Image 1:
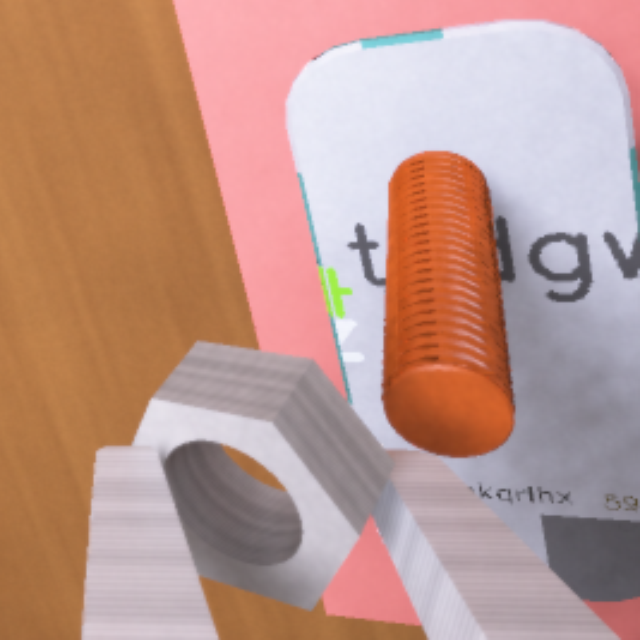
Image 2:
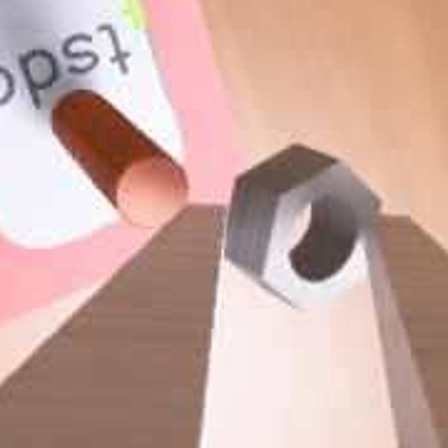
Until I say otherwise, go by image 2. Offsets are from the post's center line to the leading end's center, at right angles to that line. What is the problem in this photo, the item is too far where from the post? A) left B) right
B
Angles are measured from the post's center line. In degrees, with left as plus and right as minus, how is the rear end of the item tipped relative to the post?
-15°
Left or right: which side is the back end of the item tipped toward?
Right
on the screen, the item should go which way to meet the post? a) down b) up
b
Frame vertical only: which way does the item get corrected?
Toward the top
